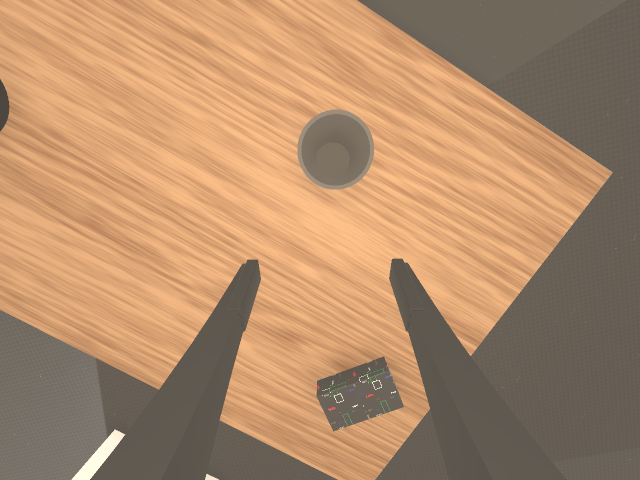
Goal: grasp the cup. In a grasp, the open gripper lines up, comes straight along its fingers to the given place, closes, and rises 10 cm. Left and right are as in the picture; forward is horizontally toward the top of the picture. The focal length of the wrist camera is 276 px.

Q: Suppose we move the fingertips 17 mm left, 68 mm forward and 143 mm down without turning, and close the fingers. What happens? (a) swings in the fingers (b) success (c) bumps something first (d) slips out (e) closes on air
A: b

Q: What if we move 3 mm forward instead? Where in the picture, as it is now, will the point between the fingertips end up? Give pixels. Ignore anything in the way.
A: [324, 262]

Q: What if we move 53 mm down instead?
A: [324, 245]
